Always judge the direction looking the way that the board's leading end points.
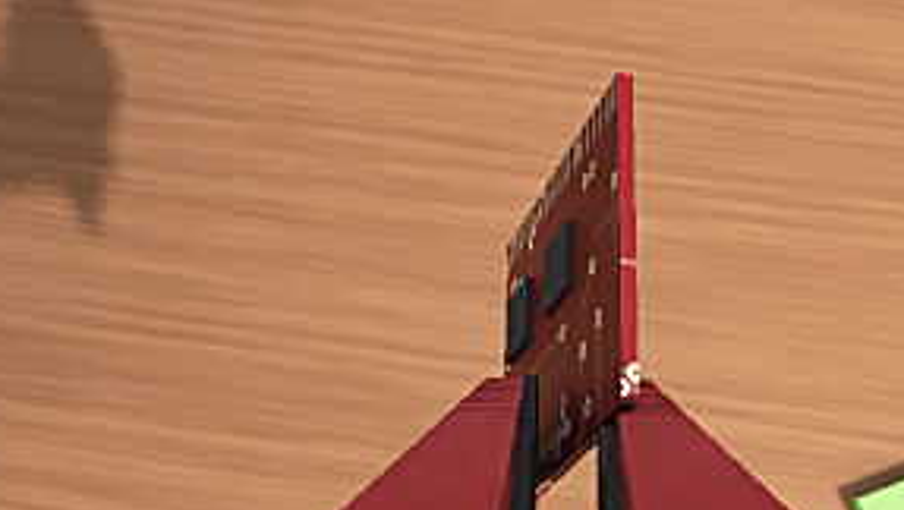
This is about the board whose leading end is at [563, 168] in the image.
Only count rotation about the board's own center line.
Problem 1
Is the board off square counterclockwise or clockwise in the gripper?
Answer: Clockwise

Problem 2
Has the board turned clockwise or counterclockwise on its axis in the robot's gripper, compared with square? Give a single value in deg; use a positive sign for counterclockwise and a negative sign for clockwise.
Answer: -18.2
